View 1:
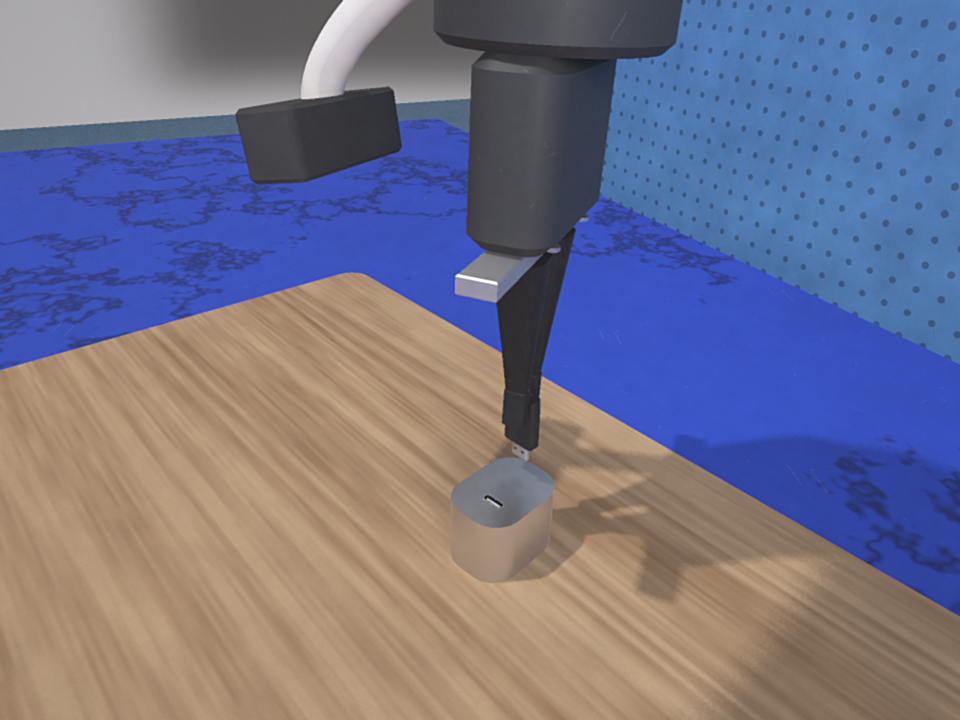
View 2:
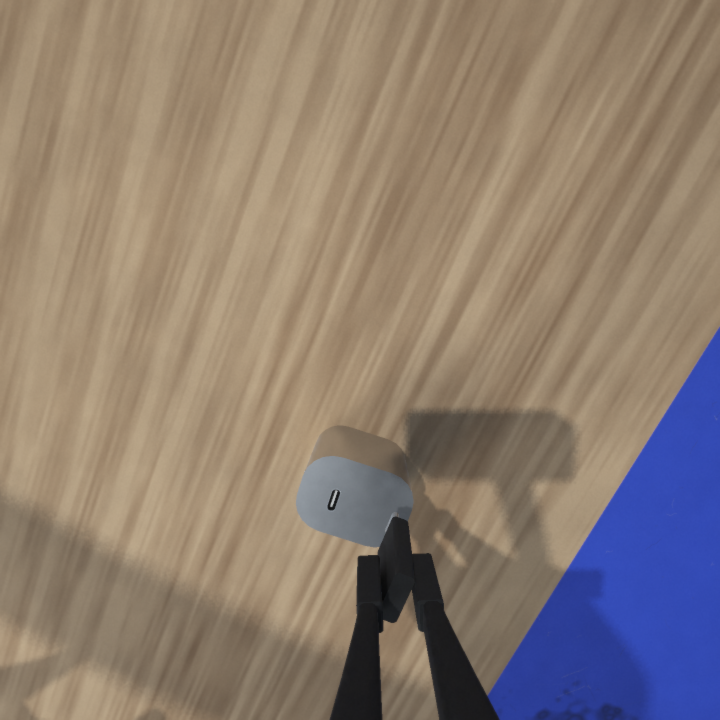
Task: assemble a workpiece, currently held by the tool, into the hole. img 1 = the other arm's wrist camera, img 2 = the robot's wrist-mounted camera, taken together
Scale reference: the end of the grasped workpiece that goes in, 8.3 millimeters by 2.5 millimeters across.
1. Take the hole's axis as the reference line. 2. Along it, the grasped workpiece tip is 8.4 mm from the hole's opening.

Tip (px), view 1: (520, 455)
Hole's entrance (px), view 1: (493, 501)
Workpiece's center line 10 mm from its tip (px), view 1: (521, 435)
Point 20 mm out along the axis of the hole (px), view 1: (495, 459)
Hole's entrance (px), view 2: (333, 500)
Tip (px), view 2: (392, 522)
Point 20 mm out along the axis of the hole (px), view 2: (325, 539)
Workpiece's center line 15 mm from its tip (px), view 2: (393, 555)
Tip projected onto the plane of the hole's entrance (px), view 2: (390, 506)
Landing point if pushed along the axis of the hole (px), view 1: (519, 471)

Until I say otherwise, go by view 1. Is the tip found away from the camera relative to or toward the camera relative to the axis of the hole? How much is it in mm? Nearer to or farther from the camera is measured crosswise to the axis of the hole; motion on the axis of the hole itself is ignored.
18 mm away

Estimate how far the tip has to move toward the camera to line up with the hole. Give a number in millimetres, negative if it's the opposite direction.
18

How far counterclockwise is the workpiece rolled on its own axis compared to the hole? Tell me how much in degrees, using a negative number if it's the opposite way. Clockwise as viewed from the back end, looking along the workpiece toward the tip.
-2.7

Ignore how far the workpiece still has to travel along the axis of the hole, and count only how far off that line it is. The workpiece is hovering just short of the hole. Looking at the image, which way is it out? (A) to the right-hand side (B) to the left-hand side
A

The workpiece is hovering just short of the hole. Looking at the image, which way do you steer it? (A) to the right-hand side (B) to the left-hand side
B

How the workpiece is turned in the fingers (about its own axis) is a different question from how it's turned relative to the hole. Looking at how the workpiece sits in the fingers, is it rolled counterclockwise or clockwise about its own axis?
Clockwise
